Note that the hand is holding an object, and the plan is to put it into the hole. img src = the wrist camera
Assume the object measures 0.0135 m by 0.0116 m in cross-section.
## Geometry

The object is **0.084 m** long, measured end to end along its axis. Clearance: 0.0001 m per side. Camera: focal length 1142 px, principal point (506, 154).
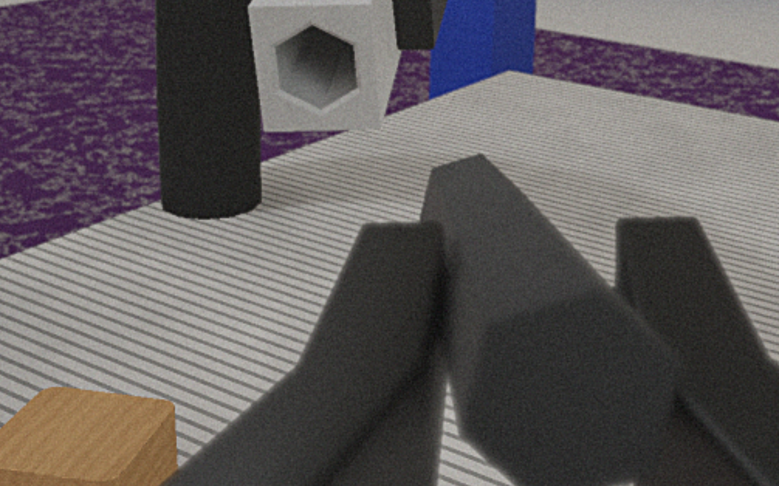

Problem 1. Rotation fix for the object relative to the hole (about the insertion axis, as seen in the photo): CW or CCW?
CCW
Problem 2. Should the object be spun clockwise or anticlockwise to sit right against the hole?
anticlockwise
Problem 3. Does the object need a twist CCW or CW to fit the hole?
It needs a 16° twist CCW.
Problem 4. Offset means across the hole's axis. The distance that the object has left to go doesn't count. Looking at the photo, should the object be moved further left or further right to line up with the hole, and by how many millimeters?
Further left, 25.1 mm
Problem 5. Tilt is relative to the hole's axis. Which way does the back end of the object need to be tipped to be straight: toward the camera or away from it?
The back end needs to be tipped away from the camera.
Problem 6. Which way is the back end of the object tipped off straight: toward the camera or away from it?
The back end is tipped toward the camera.
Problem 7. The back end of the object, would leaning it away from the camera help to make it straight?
Yes
